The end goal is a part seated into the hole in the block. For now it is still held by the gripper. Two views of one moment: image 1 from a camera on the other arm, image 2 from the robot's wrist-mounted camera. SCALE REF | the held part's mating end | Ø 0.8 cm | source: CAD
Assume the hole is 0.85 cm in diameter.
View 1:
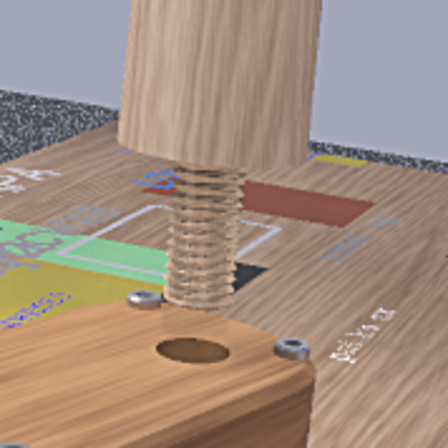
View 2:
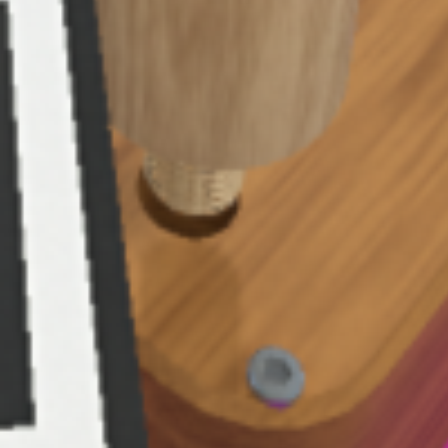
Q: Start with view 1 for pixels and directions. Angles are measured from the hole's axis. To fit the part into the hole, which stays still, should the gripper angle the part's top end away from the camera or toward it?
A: Angle the top end 2 degrees toward the camera.
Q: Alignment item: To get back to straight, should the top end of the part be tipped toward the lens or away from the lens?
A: The top end should be tipped 2° toward the lens.
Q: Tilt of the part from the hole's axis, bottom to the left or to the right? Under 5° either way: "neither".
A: neither
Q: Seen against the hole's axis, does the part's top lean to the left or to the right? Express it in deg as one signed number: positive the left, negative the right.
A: -1
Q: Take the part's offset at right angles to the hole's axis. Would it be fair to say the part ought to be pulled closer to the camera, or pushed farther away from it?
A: pulled
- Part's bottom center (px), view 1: (197, 300)
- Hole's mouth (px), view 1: (192, 350)
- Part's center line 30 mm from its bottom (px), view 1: (226, 13)
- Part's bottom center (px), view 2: (193, 172)
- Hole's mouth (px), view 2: (188, 191)
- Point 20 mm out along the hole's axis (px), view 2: (210, 33)
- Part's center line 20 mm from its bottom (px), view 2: (211, 15)
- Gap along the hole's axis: 5.2 mm
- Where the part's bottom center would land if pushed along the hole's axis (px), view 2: (187, 211)
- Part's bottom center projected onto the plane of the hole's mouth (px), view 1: (193, 345)
